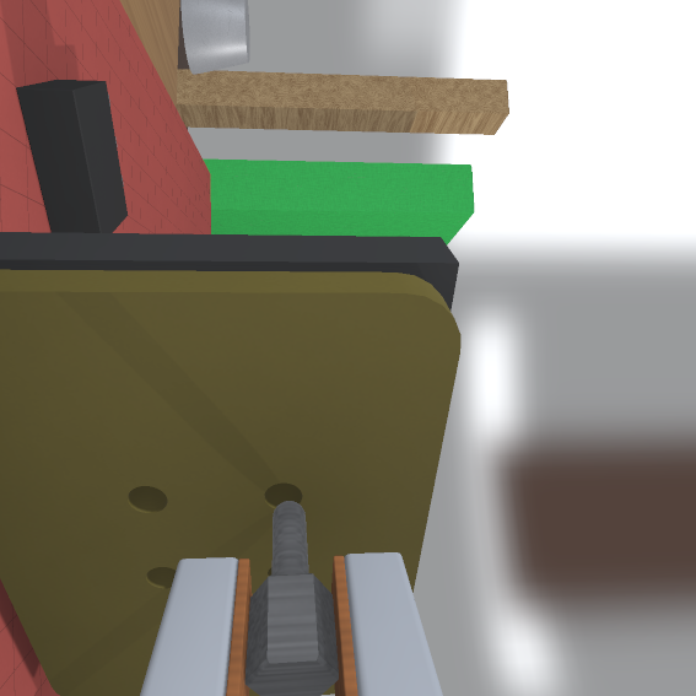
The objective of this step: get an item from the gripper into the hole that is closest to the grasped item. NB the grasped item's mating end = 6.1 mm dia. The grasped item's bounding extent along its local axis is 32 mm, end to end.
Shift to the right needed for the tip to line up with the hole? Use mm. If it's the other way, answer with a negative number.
-1
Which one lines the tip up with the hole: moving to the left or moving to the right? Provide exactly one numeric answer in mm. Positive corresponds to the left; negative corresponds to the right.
1
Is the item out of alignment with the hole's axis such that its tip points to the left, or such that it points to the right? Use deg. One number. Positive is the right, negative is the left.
-1
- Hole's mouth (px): (283, 496)
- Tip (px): (288, 505)
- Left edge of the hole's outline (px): (264, 497)
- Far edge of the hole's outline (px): (283, 509)
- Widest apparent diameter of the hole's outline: 38 px
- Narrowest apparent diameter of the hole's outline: 27 px
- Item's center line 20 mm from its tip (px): (291, 603)
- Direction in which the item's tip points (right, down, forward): [-0.08, -0.53, 0.84]
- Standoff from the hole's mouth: 0 mm
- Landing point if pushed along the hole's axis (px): (288, 504)
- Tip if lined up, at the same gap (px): (283, 497)
